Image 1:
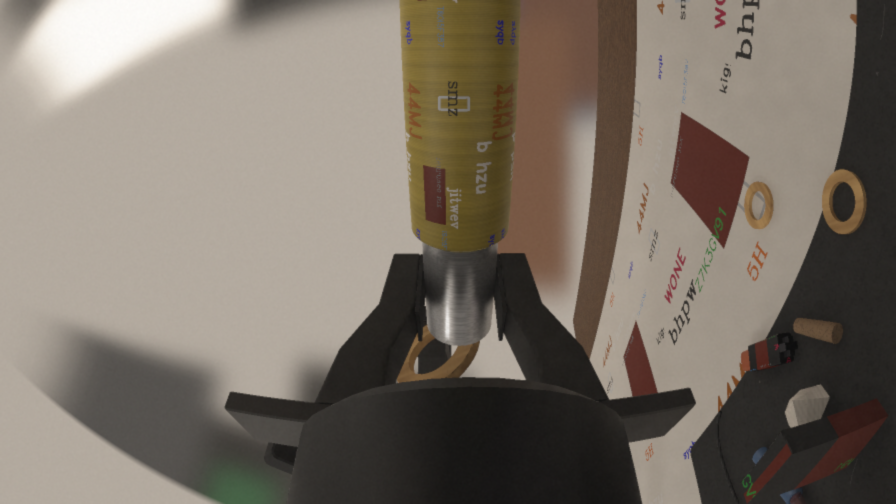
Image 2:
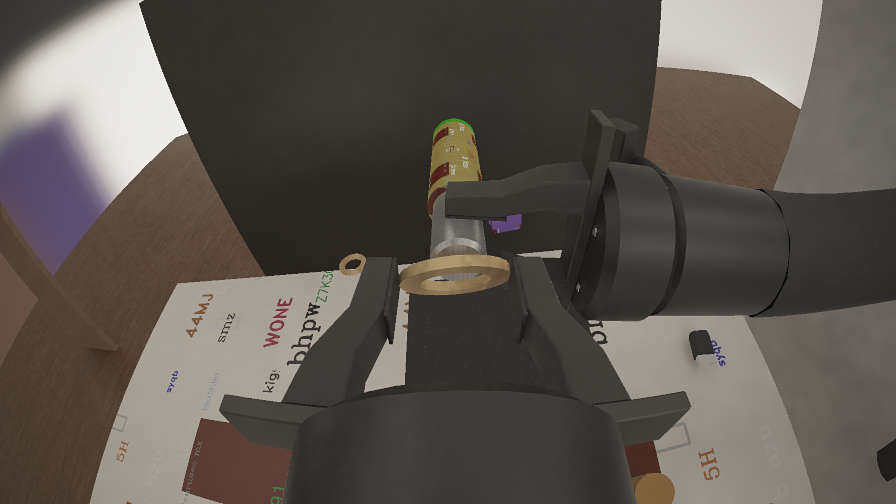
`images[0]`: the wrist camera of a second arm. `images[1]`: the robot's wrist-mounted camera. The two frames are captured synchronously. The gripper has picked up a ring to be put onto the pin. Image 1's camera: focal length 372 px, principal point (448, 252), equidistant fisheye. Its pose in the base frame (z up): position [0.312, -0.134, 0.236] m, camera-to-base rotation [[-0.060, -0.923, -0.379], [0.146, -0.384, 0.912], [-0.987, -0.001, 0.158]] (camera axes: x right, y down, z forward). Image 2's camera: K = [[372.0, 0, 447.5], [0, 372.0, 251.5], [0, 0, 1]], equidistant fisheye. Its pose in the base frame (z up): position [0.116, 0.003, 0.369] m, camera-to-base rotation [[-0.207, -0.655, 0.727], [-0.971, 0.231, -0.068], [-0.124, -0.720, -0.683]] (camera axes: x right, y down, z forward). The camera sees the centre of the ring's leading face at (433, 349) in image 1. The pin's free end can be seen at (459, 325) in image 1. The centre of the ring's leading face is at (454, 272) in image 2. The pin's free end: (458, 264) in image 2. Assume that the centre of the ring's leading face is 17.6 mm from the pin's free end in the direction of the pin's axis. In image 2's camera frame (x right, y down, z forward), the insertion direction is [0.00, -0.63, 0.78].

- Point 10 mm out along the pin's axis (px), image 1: (459, 341)
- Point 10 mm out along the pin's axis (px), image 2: (459, 279)
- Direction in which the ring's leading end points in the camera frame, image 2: [-0.09, -0.94, 0.32]
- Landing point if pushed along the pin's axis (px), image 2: (453, 243)
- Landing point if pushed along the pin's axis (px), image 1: (431, 321)
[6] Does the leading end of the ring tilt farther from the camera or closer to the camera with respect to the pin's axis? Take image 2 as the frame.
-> Closer
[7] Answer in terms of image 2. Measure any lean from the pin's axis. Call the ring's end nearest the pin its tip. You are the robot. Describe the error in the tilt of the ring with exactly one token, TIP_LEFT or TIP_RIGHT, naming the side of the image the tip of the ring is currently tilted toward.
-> TIP_LEFT
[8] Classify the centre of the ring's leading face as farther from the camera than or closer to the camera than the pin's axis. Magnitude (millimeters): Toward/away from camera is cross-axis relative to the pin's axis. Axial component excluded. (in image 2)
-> 11 mm closer
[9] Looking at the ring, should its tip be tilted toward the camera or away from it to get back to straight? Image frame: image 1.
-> toward
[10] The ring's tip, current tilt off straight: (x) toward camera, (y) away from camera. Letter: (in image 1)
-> y
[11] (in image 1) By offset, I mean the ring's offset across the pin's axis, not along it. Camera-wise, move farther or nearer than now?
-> Nearer
